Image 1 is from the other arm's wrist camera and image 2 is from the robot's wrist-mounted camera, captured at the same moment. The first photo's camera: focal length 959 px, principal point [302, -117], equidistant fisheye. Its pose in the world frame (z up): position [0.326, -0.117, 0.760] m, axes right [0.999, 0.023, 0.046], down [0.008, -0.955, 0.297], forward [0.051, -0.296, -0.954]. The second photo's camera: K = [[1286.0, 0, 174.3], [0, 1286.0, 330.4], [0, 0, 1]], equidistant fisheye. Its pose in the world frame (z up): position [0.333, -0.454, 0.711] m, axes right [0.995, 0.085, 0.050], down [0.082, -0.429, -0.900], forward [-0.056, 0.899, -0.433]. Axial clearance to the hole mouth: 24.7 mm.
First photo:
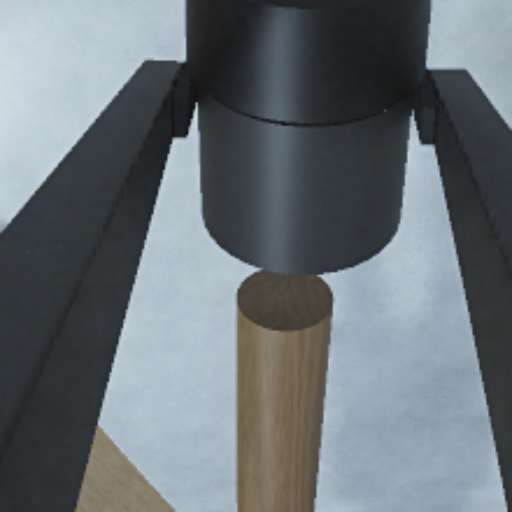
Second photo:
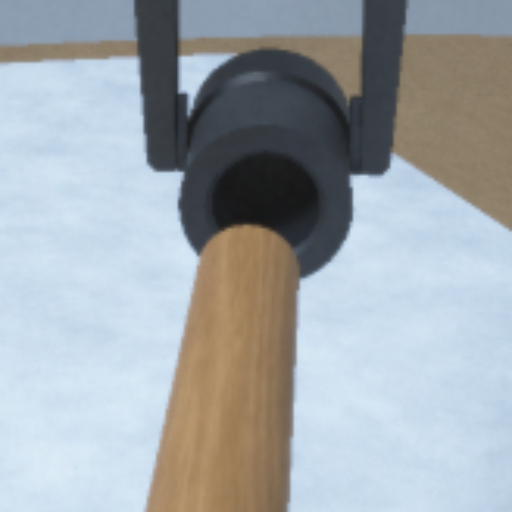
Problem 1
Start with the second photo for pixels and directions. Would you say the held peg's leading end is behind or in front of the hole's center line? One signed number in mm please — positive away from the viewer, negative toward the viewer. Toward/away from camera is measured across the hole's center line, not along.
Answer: 2.5
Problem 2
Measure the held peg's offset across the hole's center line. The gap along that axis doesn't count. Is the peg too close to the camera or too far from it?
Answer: Too far
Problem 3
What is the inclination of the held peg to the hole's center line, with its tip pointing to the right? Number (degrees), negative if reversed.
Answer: 1
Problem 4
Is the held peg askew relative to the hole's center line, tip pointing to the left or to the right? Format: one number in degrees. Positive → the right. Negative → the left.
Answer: 1
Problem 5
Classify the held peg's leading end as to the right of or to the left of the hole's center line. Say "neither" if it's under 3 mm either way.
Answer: neither
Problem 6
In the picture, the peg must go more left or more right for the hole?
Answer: More right
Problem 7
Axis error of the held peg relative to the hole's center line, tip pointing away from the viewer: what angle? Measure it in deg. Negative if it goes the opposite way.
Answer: 1
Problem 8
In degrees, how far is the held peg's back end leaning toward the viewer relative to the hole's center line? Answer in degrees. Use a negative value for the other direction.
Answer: 1
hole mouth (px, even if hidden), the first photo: [301, 207]
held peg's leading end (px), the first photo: [285, 297]
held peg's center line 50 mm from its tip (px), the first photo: [278, 453]
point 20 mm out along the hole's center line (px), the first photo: [298, 289]
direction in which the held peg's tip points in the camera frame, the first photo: [0.04, -0.95, -0.32]
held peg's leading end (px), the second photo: [248, 272]
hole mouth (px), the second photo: [265, 207]
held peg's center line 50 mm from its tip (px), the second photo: [230, 415]
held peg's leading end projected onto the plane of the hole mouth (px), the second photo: [252, 218]
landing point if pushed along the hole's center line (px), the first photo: [287, 198]
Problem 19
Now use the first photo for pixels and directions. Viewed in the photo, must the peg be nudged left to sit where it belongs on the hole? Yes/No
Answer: No
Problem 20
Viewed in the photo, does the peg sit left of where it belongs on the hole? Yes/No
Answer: Yes
